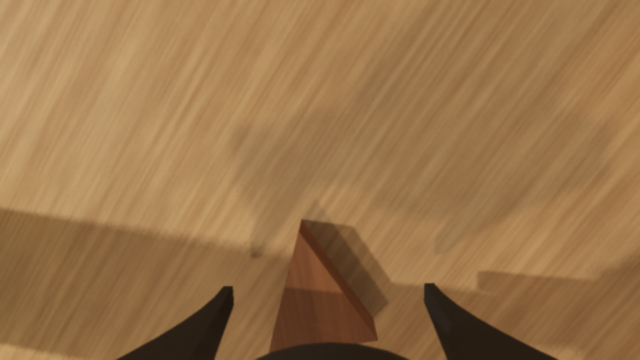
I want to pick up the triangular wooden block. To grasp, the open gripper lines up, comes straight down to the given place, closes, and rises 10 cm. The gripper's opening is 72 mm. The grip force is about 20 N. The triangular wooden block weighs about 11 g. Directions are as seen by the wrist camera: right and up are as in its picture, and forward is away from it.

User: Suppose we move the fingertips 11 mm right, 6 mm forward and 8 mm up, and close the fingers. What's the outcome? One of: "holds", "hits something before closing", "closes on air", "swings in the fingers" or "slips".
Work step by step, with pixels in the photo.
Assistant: Open fingertips: [265, 269] and [449, 266]
Their height above the table: 12 mm
Way in: clear.
The fingers overlap it by 4 mm from their tips.
Width at the pads: 15 mm
Once gripped, the pads press on it about 25° from head-on.
Weight: about 11 g
Center of mass: [315, 301], 16 mm horizontally from the middle of where it's gripped
The pads can hold that.
Answer: holds

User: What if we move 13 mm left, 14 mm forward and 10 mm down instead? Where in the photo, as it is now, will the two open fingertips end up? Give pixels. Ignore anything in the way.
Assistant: [210, 310] and [384, 308]

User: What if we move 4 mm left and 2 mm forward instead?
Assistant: [224, 293] and [412, 290]
